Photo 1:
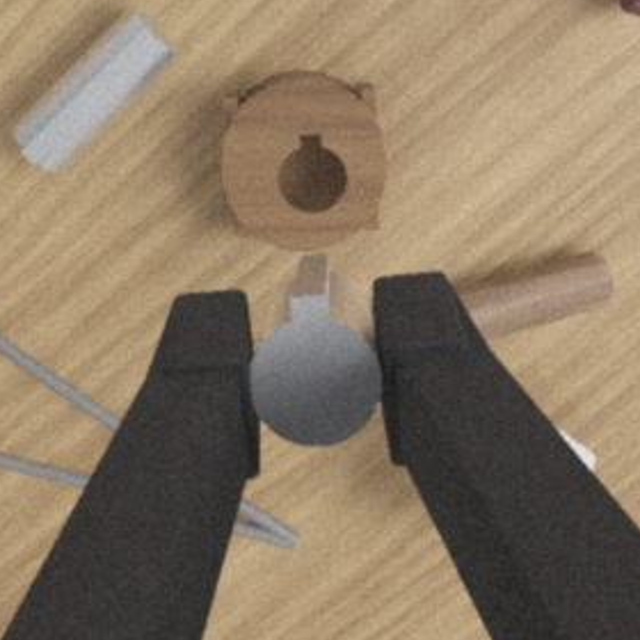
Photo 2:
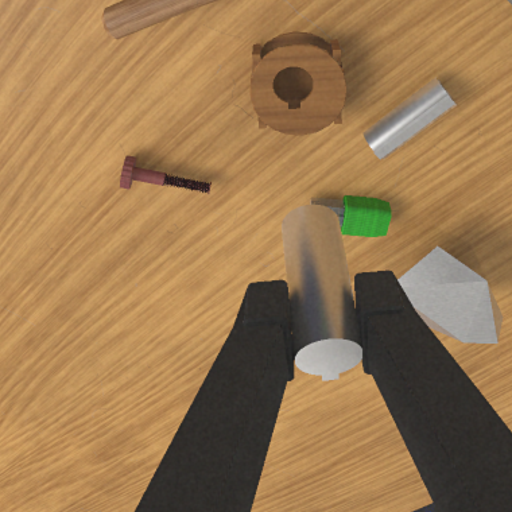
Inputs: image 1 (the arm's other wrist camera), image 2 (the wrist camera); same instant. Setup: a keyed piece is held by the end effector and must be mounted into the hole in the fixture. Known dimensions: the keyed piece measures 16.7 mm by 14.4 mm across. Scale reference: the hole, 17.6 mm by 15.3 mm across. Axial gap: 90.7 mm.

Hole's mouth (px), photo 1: [312, 179]
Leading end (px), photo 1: [320, 320]
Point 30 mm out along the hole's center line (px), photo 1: [317, 214]
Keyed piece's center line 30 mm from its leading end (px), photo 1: [316, 366]
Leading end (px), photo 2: [310, 225]
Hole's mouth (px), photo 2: [293, 85]
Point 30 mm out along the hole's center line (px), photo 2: [295, 119]
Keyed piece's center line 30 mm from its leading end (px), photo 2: [324, 325]
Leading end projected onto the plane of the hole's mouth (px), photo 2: [298, 85]
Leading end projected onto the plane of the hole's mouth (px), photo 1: [303, 179]
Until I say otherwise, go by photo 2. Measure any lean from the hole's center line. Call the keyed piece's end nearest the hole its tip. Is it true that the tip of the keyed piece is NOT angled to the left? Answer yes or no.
no
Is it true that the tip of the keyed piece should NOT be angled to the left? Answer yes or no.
yes
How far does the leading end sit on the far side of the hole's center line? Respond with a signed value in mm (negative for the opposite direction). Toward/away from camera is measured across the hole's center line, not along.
0.2
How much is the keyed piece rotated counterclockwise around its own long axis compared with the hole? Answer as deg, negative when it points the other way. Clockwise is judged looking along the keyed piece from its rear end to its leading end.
2
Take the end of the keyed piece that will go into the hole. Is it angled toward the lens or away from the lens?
Toward the lens
